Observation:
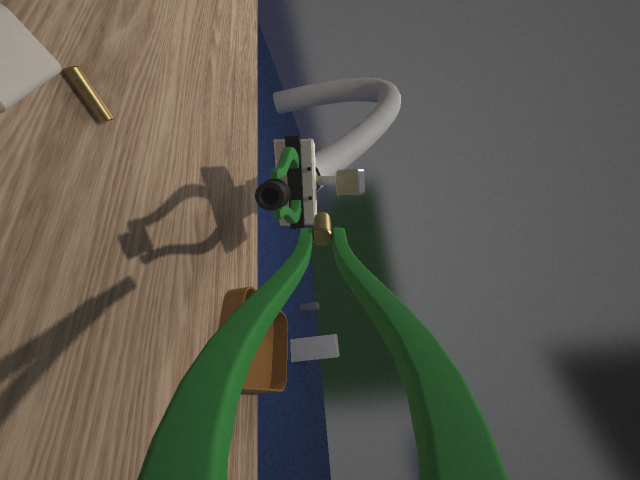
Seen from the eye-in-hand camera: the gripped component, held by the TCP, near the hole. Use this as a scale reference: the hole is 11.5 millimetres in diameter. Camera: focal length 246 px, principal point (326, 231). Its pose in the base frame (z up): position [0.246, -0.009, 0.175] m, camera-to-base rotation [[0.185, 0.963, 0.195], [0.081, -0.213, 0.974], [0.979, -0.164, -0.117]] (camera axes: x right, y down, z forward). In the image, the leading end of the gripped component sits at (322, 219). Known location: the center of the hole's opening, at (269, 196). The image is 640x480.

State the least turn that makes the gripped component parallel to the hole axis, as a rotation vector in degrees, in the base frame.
[0, 0, -4]
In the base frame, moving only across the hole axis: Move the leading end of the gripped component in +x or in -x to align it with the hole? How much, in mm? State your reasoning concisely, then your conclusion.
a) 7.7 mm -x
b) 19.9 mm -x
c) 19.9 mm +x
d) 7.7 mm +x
Move right ≈ -34.7 mm, along [0.18, 0.09, 0.98]
Move down in the image ≈ -13.9 mm, along [0.98, 0.03, -0.19]
x: -34.7 × 0.18 + -13.9 × 0.98 = -19.9 mm
Answer: b
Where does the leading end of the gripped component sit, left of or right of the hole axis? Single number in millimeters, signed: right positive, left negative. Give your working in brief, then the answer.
Leading end at (322, 219), hole at (269, 196)
Gap along the axis ≈ 6.7 mm
Pushed straight in, it lands at (322, 217)
Its miss has a component of 52.2 px right
Scale that way ≈ 1.5 px/mm
Offset = 52.2 / 1.5 = 34.8 mm
Answer: 34.8
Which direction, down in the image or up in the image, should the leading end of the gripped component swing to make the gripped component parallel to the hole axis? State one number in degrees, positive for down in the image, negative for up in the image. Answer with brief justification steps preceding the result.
Leading end at (322, 219)
30 mm back along its center line: (322, 234)
If it were straight, that would be at (321, 230)
The difference has a component of 4.2 px down in the image
At about 1.82 px/mm, that's 4.2 / 1.82 = 2.3 mm
Its back end leans asin(2.3 / 30) = 4° that way, so its leading end points up in the image
Answer: 4
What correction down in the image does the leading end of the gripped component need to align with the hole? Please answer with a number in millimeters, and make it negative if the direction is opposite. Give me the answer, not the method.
-13.9
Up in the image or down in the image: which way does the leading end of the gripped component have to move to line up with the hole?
Up
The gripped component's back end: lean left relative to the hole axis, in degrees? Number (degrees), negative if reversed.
0
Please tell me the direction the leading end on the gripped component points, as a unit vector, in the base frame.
[-0.13, 0.99, -0.08]
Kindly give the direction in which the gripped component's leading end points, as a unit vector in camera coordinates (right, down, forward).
[-0.02, -0.32, 0.95]
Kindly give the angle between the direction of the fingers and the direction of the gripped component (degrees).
8°
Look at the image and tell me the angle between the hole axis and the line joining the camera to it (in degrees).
14°
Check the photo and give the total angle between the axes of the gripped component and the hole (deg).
4°
